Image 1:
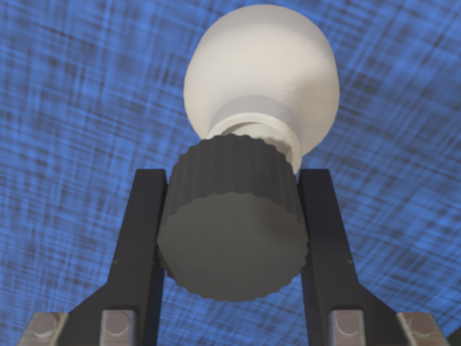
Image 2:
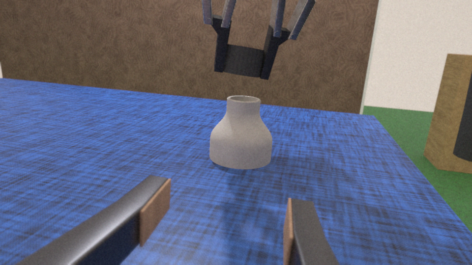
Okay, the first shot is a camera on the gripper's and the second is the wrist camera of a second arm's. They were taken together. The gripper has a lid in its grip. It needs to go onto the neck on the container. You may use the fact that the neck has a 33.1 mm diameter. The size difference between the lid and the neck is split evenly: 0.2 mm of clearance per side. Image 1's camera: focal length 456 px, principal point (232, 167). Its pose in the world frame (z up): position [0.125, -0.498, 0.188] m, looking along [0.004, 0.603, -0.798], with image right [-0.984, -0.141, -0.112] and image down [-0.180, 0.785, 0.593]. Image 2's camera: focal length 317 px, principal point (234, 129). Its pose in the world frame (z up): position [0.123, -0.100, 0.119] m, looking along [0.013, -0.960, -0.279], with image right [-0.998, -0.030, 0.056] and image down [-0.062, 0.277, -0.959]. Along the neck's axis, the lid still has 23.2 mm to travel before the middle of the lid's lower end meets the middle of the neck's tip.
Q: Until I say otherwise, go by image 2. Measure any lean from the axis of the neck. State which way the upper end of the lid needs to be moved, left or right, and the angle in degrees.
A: Left, 6.0 degrees
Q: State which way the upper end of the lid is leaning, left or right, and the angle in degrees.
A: Right, 6.0 degrees
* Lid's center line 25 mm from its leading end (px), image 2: (244, 48)
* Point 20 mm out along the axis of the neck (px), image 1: (247, 194)
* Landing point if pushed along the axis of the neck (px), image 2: (239, 97)
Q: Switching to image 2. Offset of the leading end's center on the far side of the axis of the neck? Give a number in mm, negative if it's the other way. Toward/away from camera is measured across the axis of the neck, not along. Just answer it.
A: 3.9
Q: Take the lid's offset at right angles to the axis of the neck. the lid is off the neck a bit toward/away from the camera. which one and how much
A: away, 3.9 mm
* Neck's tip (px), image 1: (252, 156)
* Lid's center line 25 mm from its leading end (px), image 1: (232, 249)
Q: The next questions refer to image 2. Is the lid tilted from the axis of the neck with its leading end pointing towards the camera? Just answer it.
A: Yes
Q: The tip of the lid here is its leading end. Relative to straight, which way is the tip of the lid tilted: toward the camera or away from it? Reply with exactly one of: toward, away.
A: toward
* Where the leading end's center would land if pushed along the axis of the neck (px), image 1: (240, 144)
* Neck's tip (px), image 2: (243, 98)
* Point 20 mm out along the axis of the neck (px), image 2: (245, 78)
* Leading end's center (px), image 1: (232, 188)
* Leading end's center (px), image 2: (240, 74)
